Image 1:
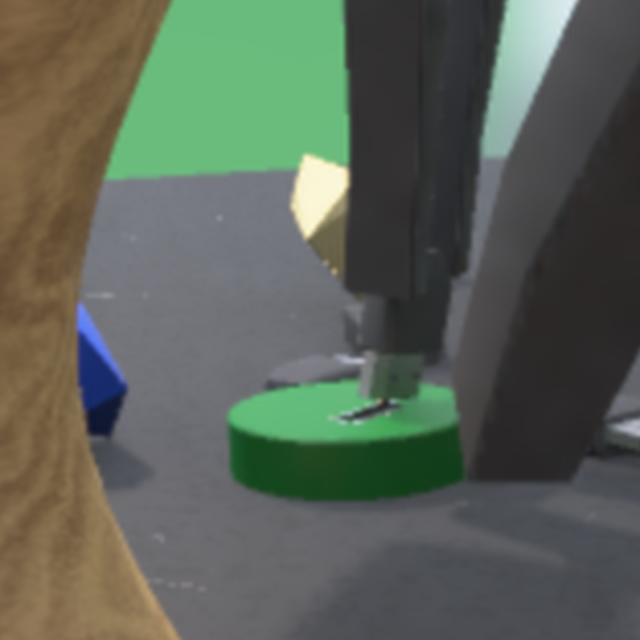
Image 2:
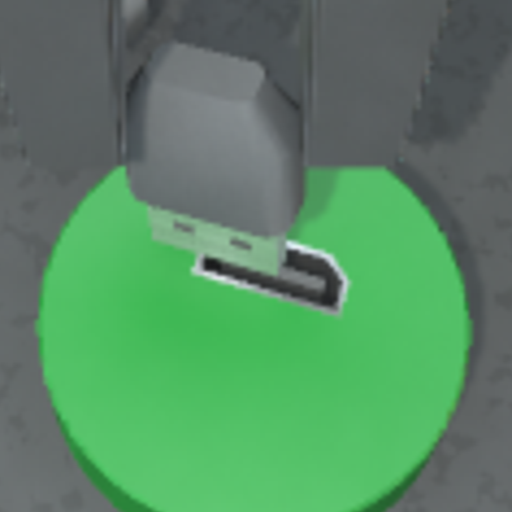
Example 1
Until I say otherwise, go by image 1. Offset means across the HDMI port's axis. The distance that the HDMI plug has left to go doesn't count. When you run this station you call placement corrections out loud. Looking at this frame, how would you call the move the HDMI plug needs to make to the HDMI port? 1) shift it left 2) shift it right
1
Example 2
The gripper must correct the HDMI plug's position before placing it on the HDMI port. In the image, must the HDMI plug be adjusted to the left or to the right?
To the left
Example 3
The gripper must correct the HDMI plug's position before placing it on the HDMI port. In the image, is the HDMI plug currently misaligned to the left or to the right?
To the right
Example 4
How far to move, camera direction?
4.4 mm toward the camera.
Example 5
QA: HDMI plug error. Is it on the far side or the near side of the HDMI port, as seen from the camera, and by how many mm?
Far side, 4.4 mm
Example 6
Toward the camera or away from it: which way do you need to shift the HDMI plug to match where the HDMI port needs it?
Toward
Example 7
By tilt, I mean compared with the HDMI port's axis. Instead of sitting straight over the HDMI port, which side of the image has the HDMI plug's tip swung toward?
Left
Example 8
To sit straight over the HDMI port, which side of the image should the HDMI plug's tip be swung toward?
Right
